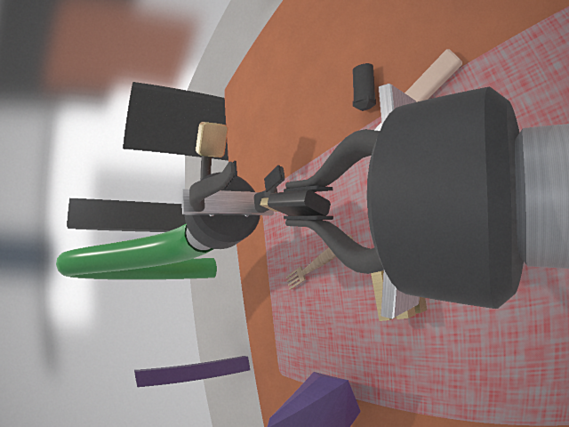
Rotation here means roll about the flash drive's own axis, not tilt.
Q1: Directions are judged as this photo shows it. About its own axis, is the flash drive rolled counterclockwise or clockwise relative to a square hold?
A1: clockwise
